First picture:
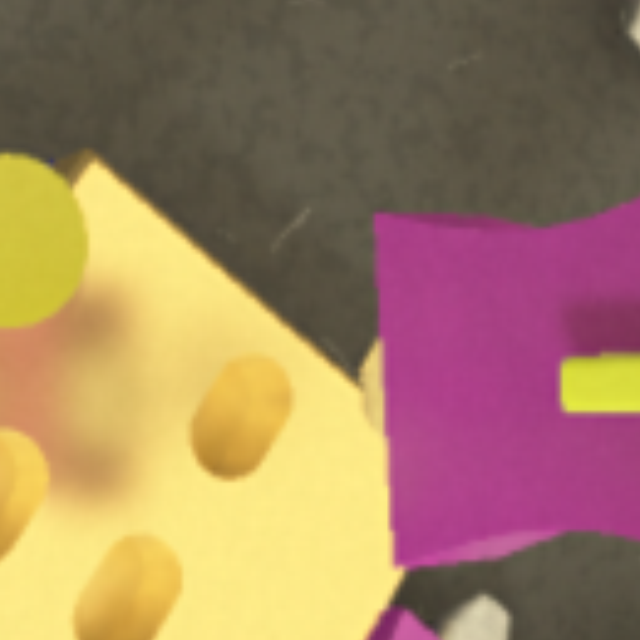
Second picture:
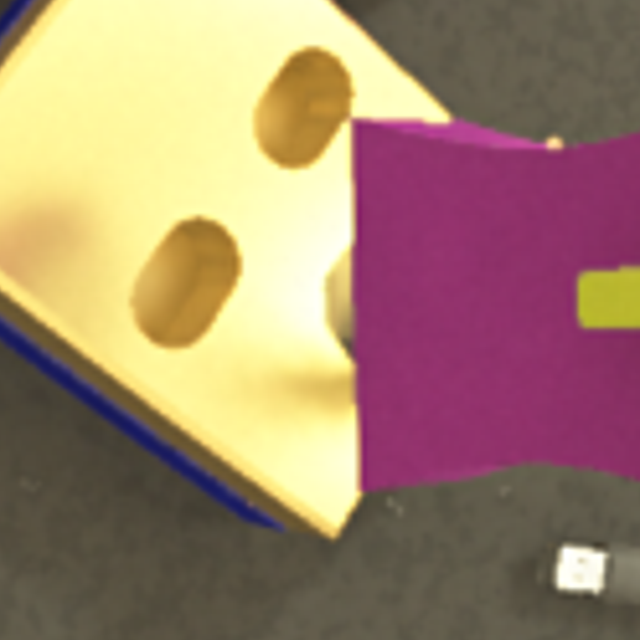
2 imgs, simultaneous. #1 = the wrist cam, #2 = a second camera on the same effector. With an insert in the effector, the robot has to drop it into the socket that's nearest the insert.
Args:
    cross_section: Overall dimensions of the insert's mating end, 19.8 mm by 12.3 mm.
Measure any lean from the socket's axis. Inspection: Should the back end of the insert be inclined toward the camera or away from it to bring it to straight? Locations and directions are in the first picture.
The back end should be inclined 2° away from the camera.

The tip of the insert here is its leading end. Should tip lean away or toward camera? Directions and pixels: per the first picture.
toward

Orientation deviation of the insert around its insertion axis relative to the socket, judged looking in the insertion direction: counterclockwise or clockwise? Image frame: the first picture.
counterclockwise

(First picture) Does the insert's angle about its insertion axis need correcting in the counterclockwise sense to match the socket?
No.

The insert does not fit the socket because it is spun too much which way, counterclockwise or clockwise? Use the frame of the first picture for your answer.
counterclockwise

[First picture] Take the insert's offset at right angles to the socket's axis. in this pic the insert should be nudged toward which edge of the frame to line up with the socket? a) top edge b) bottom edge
b
